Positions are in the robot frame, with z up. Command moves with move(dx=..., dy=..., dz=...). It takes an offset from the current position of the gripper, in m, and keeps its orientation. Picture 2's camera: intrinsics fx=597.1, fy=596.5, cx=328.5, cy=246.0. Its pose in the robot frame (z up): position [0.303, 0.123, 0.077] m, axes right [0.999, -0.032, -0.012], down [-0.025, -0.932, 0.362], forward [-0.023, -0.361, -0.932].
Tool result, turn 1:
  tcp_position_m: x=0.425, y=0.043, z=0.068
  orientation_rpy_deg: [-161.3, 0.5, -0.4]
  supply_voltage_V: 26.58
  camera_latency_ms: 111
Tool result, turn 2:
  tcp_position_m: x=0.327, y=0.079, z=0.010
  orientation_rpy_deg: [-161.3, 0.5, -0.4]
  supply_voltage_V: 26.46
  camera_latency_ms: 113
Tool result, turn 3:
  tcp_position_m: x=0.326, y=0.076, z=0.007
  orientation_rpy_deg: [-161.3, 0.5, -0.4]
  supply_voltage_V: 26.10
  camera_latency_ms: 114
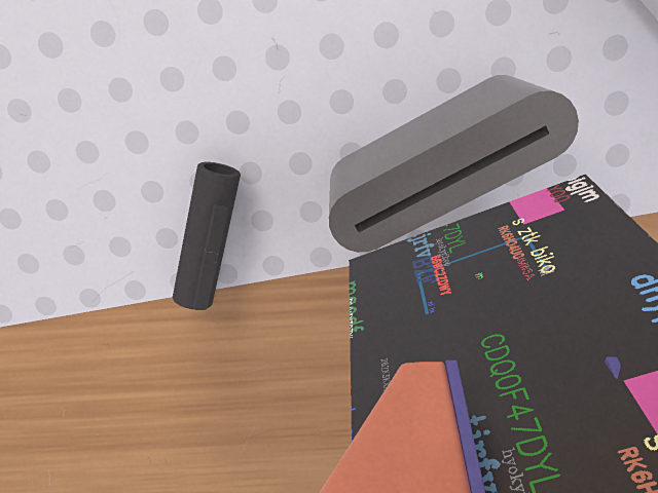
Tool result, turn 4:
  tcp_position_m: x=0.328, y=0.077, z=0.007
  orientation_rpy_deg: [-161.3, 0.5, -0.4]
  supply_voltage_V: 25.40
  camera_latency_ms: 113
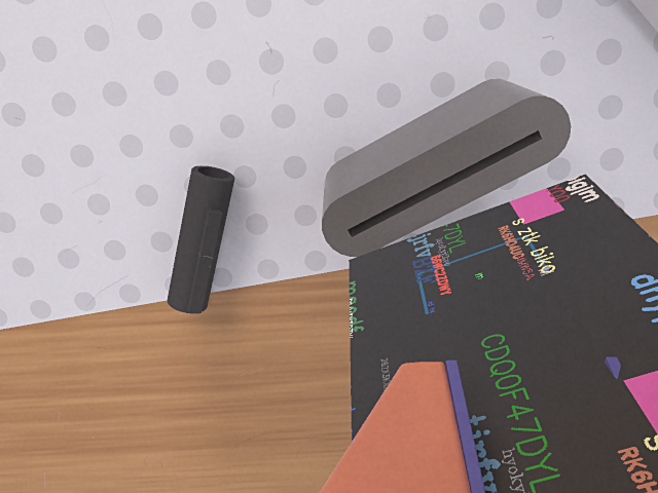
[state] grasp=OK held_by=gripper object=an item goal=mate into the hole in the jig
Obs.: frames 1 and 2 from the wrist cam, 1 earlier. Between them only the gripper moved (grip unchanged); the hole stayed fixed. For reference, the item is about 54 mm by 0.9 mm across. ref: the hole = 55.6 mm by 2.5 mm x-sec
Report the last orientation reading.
[-161.3, 0.5, -0.4]
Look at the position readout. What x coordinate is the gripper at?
0.328
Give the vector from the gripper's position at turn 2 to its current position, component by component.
x=0.001, y=-0.002, z=-0.003
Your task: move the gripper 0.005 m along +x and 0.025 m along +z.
move(dx=0.005, dy=0.000, dz=0.025)
